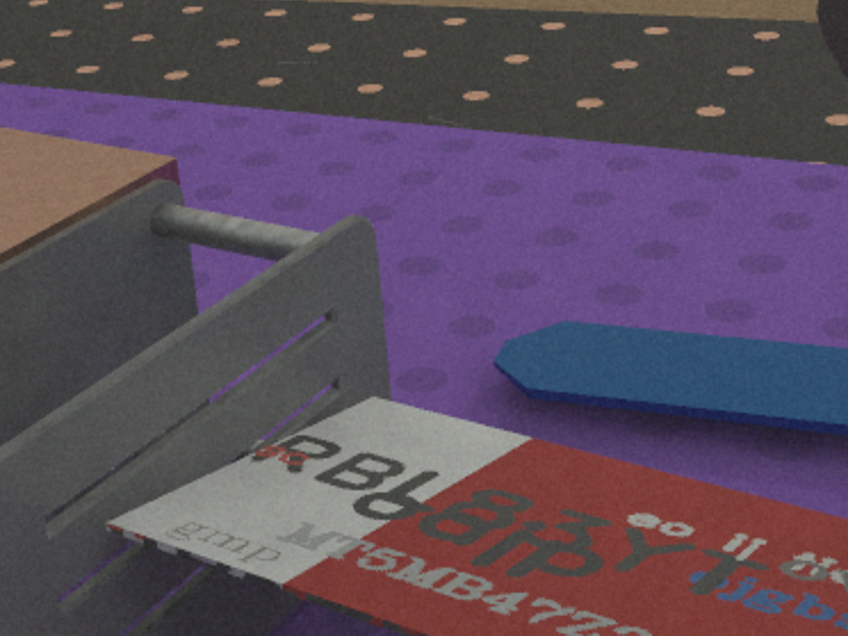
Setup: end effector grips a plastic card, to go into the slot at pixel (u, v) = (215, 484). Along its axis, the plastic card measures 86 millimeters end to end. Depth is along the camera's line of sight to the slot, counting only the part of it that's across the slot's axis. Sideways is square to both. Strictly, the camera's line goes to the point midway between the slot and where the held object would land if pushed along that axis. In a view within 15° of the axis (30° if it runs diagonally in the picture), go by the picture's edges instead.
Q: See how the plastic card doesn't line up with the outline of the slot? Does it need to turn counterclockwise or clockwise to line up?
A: counterclockwise
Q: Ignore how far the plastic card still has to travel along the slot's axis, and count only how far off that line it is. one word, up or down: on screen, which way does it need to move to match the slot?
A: down
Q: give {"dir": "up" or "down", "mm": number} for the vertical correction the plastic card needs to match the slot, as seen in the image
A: {"dir": "down", "mm": 4}
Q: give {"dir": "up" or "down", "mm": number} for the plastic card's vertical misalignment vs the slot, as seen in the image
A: {"dir": "up", "mm": 4}
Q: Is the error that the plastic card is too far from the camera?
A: Yes
